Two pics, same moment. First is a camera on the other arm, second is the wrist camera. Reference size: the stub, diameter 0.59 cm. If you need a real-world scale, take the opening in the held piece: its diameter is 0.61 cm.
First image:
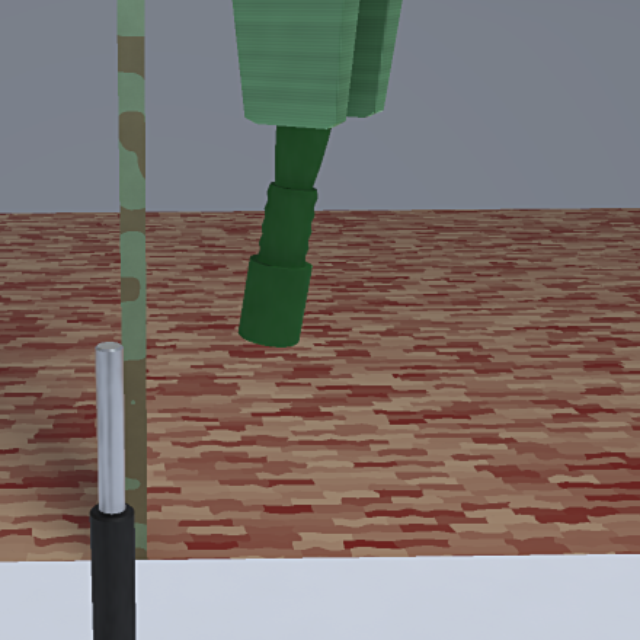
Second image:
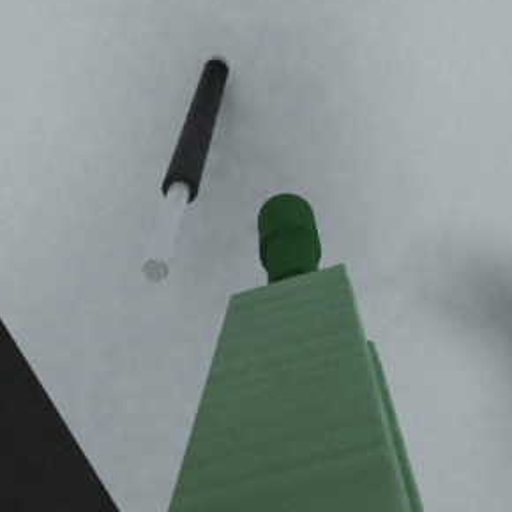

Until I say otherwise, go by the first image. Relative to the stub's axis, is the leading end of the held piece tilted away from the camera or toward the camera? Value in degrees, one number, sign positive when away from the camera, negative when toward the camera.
0
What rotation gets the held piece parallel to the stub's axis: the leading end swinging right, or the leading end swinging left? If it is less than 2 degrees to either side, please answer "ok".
Right
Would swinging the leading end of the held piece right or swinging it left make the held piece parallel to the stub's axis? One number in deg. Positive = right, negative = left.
7
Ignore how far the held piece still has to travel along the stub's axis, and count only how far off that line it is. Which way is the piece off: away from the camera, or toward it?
toward
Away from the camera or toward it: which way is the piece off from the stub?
toward
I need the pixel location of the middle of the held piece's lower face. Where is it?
(268, 337)
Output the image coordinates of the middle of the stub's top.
(109, 345)
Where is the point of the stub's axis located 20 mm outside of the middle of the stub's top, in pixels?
(107, 249)
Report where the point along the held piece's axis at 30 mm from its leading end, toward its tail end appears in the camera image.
(294, 180)
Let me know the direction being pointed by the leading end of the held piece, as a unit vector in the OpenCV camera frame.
[-0.12, 0.93, 0.36]
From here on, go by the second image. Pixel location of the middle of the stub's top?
(154, 271)
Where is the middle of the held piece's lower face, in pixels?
(285, 219)
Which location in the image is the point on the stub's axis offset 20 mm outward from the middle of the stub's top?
(136, 330)
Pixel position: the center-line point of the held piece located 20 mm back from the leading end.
(292, 266)
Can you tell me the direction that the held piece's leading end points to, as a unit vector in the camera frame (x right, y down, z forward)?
[-0.05, -0.25, 0.97]
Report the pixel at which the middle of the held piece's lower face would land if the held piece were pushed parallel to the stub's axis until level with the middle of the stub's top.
(286, 204)
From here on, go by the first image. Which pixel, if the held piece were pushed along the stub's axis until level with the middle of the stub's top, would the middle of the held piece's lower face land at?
(267, 367)
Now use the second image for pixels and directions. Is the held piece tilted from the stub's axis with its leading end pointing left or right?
Left
